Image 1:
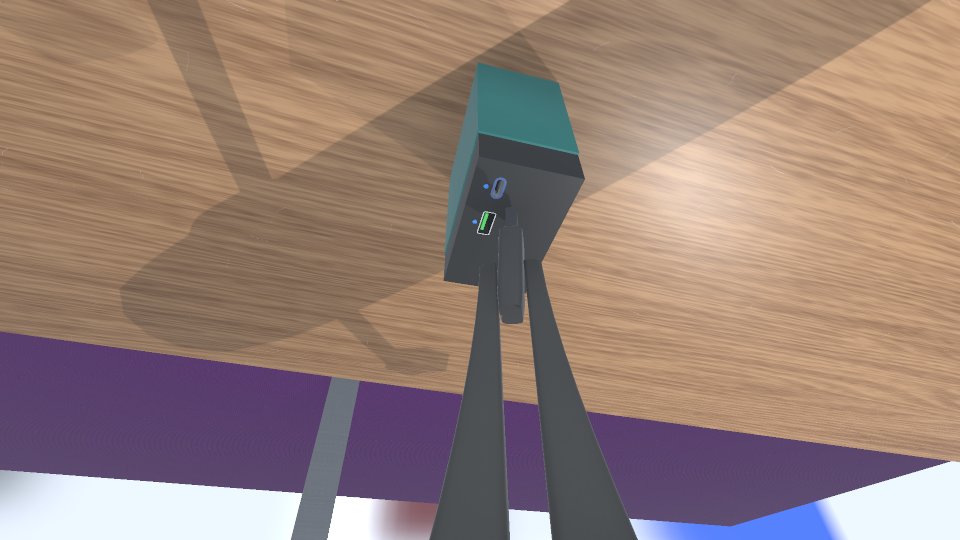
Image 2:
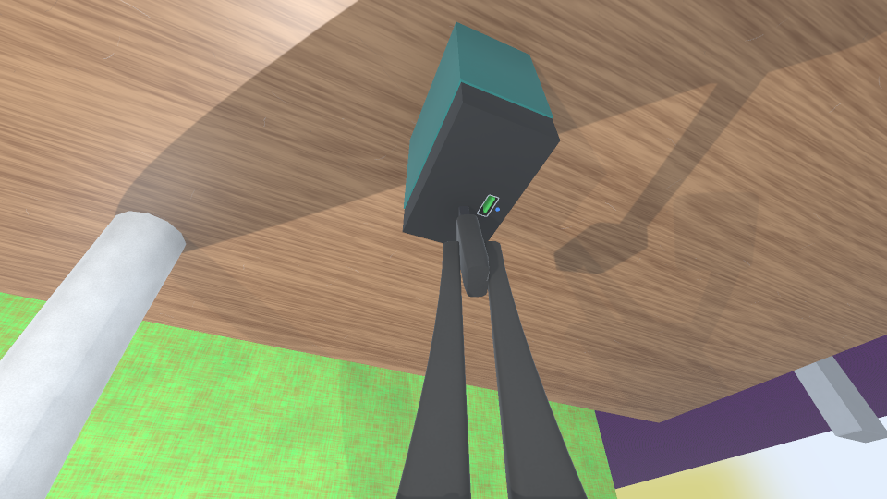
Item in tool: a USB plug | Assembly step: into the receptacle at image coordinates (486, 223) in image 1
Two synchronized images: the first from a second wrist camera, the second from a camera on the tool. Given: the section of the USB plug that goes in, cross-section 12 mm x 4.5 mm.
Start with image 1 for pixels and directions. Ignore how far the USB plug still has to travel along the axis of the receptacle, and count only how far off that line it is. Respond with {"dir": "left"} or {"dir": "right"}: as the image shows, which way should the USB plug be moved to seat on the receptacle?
{"dir": "left"}
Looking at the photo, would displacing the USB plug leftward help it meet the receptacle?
Yes
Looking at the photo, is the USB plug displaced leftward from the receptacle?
No
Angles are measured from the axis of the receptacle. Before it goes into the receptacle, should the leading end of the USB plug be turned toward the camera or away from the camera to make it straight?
away
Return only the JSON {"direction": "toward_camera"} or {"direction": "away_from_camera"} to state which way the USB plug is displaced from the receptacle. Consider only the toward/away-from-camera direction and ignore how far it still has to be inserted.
{"direction": "toward_camera"}
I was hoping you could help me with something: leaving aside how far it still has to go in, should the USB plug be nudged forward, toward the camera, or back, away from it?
back
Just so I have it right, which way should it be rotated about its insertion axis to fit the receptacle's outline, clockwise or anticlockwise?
Clockwise
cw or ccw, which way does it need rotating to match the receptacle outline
cw
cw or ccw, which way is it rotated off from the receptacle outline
ccw
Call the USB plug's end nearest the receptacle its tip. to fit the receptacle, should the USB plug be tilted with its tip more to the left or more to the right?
left
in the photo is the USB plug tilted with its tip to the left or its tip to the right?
right
